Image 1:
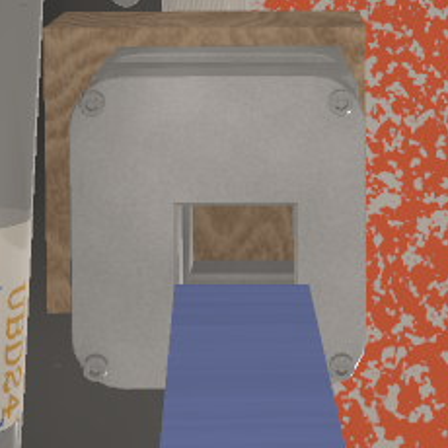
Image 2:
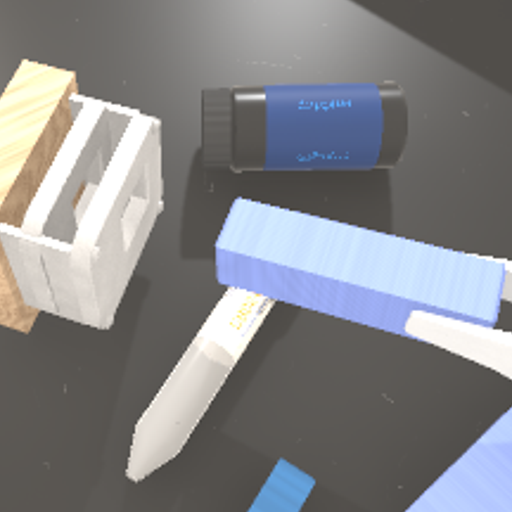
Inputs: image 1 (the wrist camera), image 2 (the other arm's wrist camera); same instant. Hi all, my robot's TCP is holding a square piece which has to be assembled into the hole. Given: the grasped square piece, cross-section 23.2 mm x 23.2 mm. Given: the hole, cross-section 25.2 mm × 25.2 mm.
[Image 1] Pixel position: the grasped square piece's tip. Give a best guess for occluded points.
[238, 347]
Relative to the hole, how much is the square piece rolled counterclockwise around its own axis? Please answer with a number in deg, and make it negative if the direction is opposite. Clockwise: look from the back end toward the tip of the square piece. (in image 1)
-3
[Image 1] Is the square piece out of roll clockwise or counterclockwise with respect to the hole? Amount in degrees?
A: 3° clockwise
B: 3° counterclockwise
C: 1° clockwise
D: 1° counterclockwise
A
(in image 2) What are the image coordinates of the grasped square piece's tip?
[225, 240]
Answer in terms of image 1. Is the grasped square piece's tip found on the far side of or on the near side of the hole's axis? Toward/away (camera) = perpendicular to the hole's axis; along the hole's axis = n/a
Near side
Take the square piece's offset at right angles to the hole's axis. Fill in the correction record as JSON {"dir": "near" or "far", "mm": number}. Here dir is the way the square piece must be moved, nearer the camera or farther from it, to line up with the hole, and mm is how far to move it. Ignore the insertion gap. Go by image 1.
{"dir": "far", "mm": 5}
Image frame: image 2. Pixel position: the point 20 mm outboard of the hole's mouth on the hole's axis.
[185, 222]
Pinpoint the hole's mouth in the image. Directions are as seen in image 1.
[235, 264]
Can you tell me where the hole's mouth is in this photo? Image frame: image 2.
[136, 207]
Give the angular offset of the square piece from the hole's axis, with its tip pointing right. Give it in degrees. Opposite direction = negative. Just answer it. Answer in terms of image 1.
-5
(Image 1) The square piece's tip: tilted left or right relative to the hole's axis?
Left
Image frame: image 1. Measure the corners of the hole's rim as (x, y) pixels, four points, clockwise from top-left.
[177, 207], [293, 207], [294, 321], [178, 321]
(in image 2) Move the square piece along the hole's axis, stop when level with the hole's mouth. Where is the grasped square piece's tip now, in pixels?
[131, 212]
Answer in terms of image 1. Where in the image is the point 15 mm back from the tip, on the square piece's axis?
[241, 402]
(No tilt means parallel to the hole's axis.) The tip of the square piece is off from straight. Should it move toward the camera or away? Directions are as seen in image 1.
toward
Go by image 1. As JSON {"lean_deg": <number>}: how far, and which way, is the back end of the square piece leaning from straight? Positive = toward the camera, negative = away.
{"lean_deg": 2}
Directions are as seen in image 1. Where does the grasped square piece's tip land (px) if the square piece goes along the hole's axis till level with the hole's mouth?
[250, 244]
